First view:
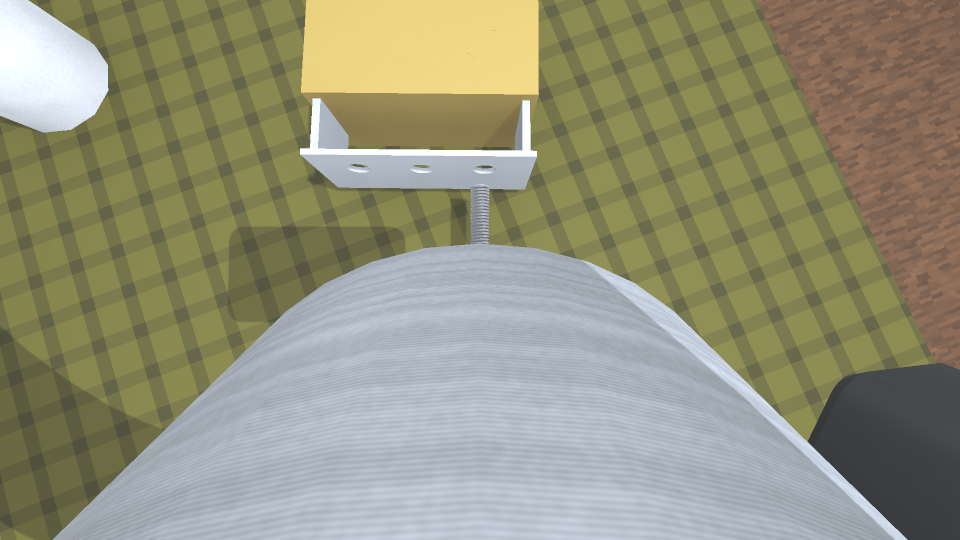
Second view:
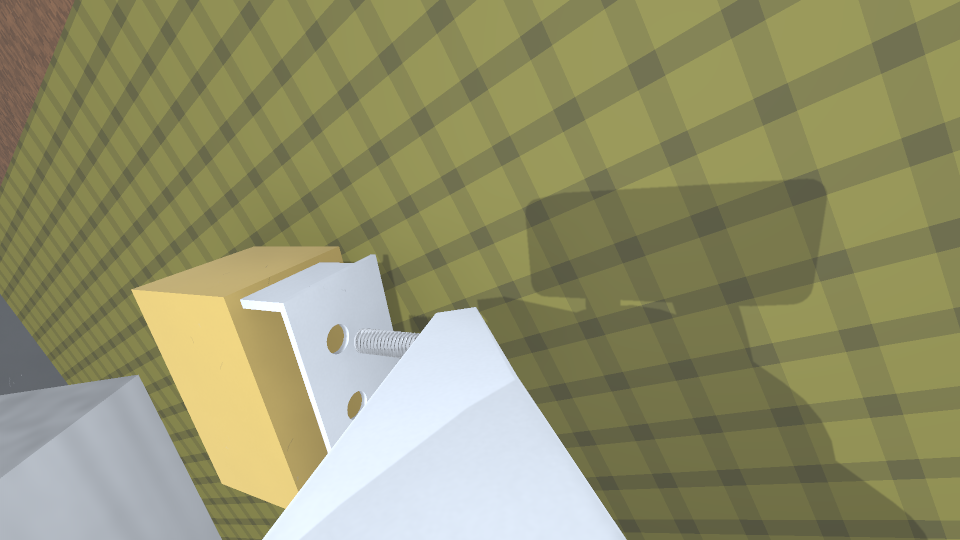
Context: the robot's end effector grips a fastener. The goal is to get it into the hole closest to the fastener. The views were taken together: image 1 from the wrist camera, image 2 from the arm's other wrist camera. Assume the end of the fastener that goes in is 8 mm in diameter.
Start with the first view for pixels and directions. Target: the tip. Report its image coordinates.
[479, 186]

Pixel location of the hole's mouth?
[484, 169]

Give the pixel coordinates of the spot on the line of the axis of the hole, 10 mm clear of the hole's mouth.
[484, 193]

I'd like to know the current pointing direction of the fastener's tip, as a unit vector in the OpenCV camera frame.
[0.00, -0.99, 0.10]

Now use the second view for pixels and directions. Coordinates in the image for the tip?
[361, 340]

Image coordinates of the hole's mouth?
[338, 339]

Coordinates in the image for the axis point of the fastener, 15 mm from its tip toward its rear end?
[400, 344]

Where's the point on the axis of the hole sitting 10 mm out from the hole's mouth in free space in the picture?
[363, 342]

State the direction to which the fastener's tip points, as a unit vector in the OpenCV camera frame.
[-0.91, -0.01, 0.42]

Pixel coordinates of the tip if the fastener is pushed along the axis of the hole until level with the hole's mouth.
[347, 338]

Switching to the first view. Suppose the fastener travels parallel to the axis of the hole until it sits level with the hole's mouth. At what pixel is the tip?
[480, 172]

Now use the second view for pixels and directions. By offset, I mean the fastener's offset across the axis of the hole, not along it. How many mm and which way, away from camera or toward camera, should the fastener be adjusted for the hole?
3.8 mm toward the camera.

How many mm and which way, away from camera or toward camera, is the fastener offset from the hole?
3.8 mm away from the camera.

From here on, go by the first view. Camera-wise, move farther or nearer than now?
Nearer

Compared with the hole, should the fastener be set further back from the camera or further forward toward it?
Further forward
